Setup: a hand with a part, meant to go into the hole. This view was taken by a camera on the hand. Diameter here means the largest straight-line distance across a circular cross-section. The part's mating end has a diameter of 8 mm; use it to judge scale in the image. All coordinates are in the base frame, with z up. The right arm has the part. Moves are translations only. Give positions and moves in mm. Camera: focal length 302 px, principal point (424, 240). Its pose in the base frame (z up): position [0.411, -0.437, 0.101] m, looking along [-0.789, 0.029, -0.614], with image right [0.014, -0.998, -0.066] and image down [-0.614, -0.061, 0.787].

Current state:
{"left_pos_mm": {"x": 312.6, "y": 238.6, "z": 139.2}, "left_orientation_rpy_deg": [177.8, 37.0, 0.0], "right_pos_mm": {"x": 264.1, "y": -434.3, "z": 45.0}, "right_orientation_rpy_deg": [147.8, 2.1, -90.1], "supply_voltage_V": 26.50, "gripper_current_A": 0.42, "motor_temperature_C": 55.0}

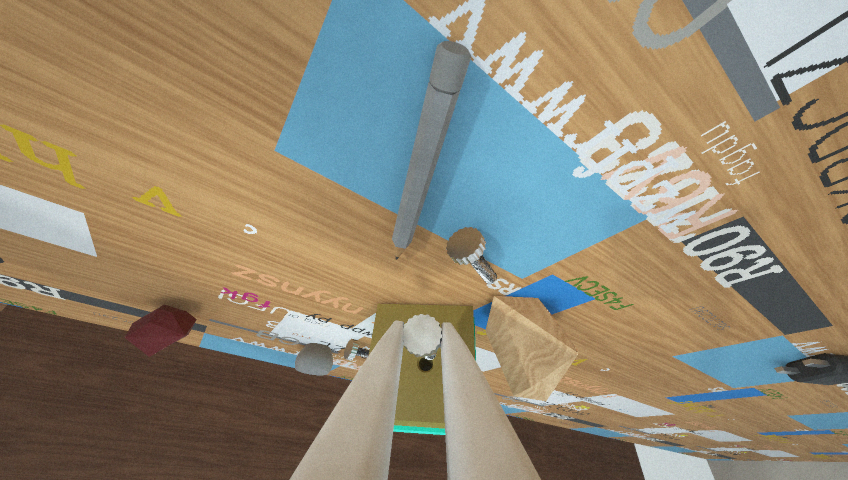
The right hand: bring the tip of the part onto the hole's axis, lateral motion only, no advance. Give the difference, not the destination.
{"x": -0.4, "y": 4.6, "z": -2.4}

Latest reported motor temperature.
55.0 C
